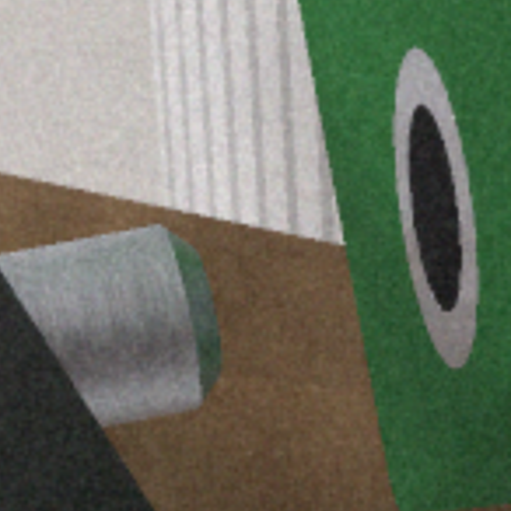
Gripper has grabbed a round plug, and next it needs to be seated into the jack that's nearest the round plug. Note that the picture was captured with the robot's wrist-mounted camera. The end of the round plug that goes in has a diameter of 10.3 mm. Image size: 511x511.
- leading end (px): (205, 311)

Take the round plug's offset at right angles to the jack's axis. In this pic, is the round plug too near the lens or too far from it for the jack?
Too far
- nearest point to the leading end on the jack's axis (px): (217, 234)
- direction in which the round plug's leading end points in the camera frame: [0.98, -0.19, -0.07]

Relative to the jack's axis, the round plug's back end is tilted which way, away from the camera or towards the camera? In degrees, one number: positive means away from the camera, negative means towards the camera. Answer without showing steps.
-0.6

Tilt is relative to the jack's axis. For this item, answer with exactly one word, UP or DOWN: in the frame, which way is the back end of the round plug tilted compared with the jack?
DOWN

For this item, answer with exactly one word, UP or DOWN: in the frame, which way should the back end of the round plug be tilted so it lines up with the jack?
UP
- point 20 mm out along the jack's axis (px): (43, 255)
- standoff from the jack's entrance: 11.1 mm
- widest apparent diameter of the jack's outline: 209 px
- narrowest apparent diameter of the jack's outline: 46 px
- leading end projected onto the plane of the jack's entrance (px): (410, 287)
